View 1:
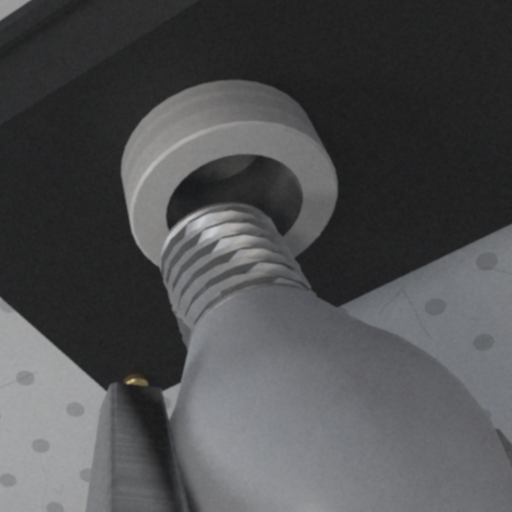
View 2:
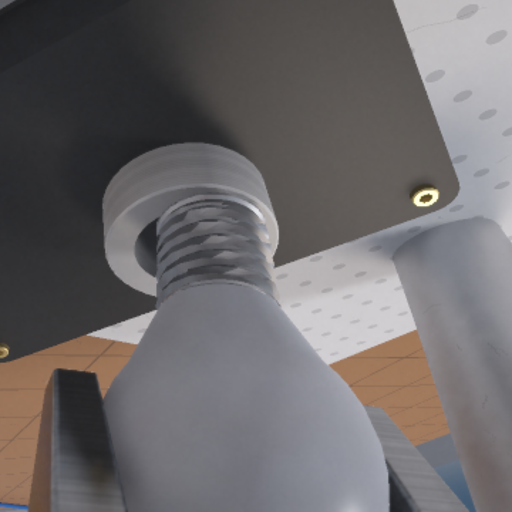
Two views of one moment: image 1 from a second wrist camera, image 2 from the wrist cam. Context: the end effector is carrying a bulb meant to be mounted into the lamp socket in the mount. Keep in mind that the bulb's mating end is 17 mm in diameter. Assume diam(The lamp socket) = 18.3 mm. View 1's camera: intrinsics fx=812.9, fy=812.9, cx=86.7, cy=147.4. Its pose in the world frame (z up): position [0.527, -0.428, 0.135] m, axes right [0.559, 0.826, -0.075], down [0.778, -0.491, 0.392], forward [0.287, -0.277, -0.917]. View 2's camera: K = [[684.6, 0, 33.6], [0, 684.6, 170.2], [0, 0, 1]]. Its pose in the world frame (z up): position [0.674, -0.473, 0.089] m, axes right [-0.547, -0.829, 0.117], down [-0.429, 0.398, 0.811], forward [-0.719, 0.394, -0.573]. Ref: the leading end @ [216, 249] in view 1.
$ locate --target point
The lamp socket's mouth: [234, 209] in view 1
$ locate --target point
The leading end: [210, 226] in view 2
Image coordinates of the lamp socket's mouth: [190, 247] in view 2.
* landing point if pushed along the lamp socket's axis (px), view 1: [215, 244]
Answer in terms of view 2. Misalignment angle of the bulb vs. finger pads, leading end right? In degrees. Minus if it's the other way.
6
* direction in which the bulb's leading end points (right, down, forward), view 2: [0.12, -0.71, 0.70]
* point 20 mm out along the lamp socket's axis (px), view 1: [274, 325]
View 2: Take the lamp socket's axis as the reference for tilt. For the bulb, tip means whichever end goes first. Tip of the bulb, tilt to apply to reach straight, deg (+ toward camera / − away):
-2°
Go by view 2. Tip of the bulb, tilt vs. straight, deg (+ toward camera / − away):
2°
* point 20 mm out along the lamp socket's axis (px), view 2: [210, 354]
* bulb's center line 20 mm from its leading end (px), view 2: [219, 339]
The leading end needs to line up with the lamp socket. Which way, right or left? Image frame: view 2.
left
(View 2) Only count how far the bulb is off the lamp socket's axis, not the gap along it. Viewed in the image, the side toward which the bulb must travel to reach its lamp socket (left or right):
Left
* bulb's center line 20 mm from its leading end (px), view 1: [267, 359]
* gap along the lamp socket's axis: 1 mm
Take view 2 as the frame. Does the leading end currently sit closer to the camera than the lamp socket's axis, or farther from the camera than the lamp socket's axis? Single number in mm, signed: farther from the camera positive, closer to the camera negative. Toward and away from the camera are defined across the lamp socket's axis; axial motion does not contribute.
-5
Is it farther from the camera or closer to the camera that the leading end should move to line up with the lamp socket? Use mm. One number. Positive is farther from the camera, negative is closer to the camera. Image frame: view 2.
5
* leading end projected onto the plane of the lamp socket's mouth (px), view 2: [209, 221]
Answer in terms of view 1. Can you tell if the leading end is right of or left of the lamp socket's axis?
left
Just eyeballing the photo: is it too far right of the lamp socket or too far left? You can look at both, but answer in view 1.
It's too far left.
